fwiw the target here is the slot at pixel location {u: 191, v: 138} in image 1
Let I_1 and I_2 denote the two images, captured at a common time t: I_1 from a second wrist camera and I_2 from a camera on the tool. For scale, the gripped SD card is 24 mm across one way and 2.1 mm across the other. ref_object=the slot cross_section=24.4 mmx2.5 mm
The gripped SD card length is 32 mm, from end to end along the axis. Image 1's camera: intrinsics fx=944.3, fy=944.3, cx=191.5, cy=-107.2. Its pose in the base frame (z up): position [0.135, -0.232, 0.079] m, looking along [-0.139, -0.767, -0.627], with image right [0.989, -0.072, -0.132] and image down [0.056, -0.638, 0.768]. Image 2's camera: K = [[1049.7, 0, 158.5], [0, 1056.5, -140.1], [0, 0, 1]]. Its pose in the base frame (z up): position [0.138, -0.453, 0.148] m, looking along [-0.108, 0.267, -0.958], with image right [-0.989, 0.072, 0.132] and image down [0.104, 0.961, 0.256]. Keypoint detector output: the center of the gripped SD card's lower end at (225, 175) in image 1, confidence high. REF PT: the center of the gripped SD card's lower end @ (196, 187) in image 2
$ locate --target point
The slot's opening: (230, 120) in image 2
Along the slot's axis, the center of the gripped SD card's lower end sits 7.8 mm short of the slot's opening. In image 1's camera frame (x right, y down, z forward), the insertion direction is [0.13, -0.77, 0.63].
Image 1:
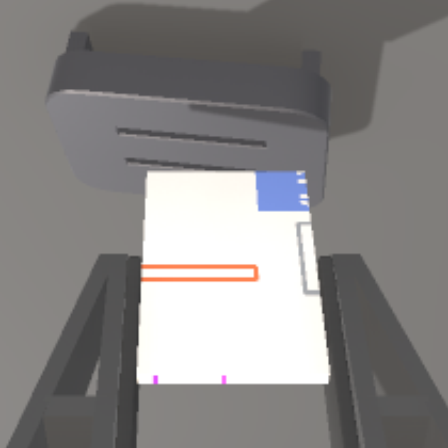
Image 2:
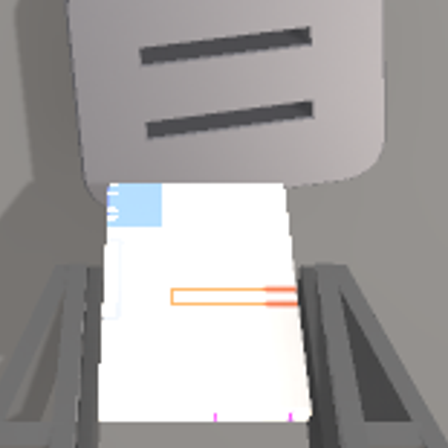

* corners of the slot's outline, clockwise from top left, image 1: (117, 128), (265, 142), (266, 148), (119, 134)
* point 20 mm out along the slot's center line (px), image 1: (173, 262)
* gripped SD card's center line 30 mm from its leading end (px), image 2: (203, 398)
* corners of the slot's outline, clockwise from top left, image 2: (146, 123), (311, 101), (312, 117), (148, 139)
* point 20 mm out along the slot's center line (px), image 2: (261, 198)
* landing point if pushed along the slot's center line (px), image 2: (187, 157)
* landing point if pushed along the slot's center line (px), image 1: (231, 128)
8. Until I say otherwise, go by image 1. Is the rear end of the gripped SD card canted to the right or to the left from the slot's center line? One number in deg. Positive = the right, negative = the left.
6.5
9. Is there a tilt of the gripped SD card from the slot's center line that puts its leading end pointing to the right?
no
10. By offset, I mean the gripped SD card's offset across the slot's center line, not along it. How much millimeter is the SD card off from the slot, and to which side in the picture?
6 mm to the right
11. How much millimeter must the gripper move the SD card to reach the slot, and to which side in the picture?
6 mm to the left
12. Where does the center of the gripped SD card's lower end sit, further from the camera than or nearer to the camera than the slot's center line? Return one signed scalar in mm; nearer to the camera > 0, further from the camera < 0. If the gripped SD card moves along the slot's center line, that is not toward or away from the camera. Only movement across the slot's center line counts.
6
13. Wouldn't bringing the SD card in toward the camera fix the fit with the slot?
No
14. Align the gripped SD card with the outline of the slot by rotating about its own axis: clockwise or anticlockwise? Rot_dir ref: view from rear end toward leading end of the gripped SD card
anticlockwise
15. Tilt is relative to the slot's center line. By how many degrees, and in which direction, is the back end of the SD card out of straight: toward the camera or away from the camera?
18.3°, toward the camera
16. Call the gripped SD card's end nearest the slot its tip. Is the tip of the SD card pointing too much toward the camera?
No
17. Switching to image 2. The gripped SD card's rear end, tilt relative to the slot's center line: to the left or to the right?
left
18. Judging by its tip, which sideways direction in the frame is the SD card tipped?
Right
